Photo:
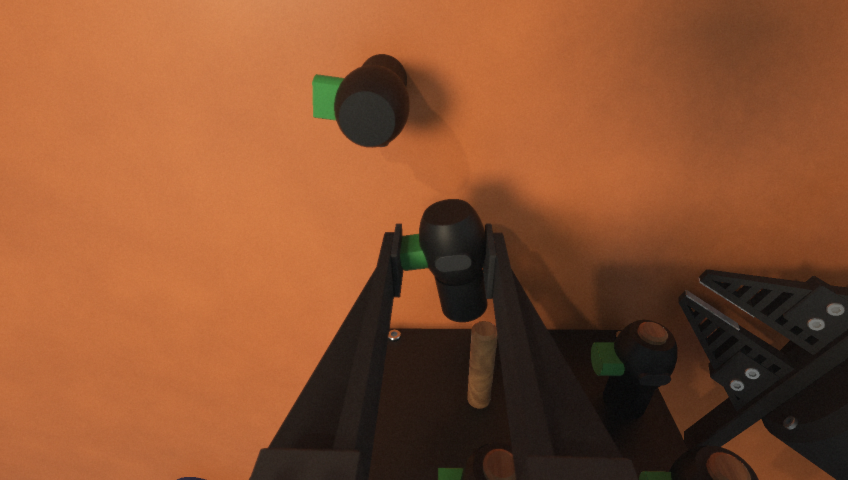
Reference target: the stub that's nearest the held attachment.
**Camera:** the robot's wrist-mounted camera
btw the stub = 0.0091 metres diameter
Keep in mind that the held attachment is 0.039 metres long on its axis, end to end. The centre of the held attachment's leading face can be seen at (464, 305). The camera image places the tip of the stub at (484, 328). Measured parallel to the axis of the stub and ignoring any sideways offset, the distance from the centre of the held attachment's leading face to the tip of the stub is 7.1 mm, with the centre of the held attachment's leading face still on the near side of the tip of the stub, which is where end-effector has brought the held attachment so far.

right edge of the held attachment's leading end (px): (487, 305)
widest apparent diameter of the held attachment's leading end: 46 px
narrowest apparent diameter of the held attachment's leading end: 32 px
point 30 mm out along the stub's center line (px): (491, 260)
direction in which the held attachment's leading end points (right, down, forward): [0.19, 0.80, 0.57]
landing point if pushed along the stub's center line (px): (463, 320)

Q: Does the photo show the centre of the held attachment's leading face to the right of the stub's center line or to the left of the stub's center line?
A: left

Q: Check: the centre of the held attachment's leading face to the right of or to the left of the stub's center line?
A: left

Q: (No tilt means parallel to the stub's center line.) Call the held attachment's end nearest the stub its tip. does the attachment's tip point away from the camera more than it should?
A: yes

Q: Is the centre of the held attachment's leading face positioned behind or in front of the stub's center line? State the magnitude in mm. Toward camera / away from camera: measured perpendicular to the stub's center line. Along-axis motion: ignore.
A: 2.9 mm behind

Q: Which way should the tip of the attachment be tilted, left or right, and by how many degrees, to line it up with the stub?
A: Left, 9 degrees
